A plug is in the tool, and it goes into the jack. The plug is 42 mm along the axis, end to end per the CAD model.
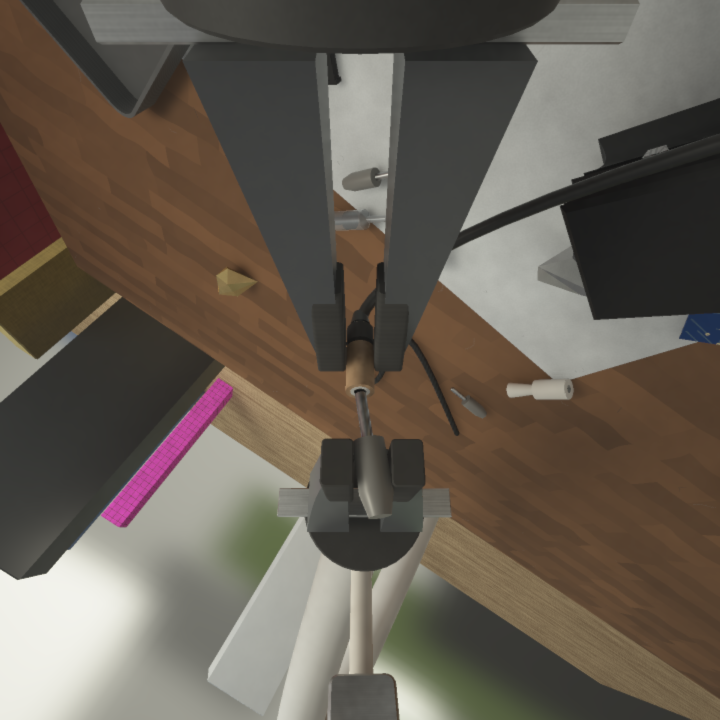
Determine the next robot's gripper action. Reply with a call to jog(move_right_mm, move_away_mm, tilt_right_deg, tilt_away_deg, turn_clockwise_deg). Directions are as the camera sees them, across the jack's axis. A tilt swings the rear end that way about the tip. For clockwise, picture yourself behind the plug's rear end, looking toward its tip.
jog(0.0, 0.0, -8, -4, 0)
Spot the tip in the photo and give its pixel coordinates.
[360, 392]
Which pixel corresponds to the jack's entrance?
[360, 391]
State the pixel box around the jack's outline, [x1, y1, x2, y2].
[353, 388, 366, 394]
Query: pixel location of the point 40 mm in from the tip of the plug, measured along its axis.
[379, 510]
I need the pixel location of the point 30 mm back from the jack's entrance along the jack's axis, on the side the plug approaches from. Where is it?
[360, 475]
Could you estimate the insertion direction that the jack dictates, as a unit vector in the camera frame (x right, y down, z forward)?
[0.00, -0.82, 0.57]
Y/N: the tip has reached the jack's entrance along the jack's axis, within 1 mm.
Yes
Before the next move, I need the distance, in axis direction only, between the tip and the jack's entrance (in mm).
0 mm
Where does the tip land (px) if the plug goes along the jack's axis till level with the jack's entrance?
[360, 391]
